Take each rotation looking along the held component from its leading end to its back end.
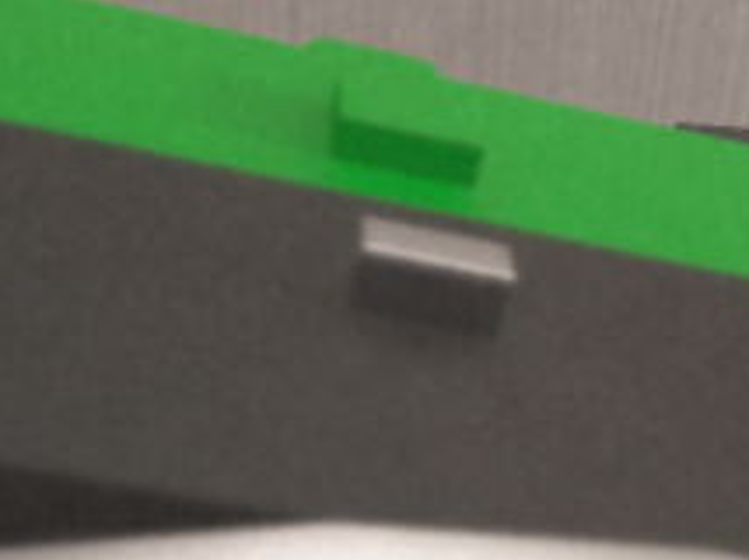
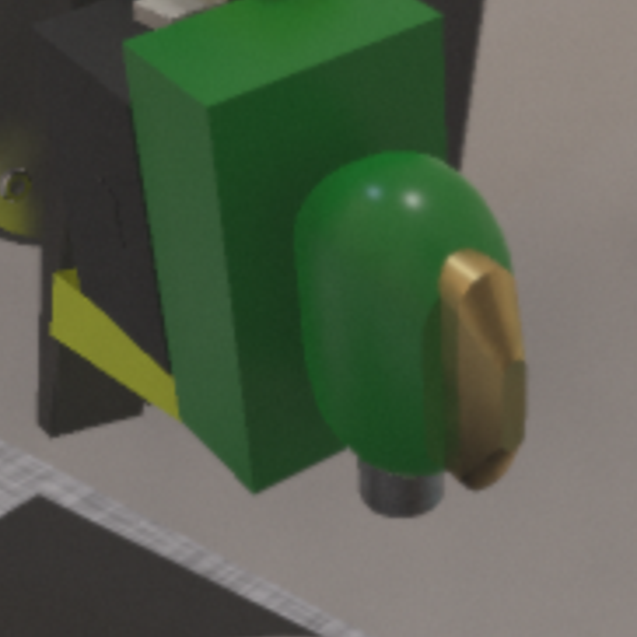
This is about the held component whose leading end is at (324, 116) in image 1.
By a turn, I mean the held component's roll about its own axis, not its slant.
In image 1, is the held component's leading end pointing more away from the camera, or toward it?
away
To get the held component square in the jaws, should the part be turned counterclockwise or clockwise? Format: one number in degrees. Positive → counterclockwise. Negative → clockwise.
-13
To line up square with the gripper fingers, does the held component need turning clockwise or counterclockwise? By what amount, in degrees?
clockwise, 13°
